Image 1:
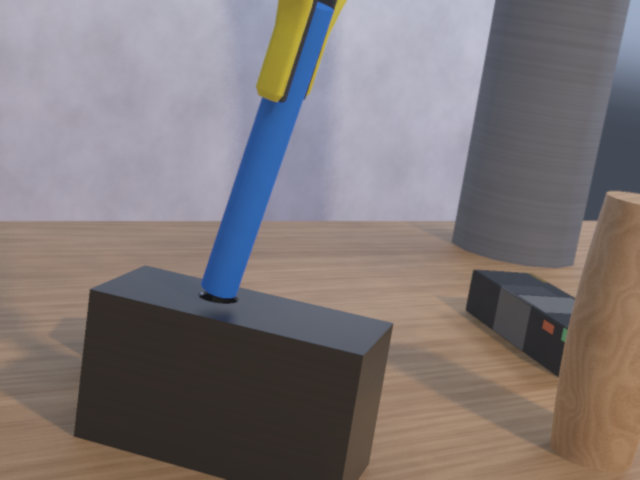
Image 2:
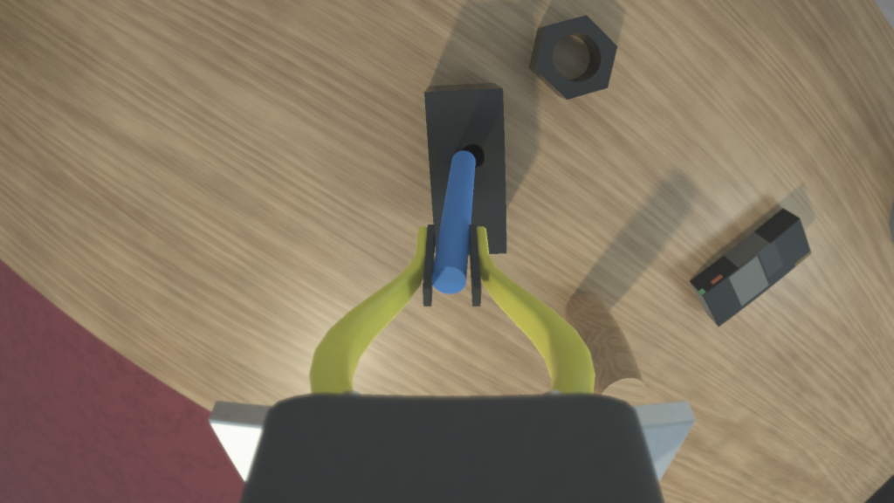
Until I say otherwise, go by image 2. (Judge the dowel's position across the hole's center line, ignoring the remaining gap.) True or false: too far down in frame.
True
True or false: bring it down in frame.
False
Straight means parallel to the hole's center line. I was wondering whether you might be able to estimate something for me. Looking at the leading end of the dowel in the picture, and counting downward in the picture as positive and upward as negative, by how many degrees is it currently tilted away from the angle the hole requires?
-13°
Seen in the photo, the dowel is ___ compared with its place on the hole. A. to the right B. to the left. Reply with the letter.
B
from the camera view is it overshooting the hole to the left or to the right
to the left
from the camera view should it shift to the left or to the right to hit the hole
to the right
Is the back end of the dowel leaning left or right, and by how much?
Left, 4°
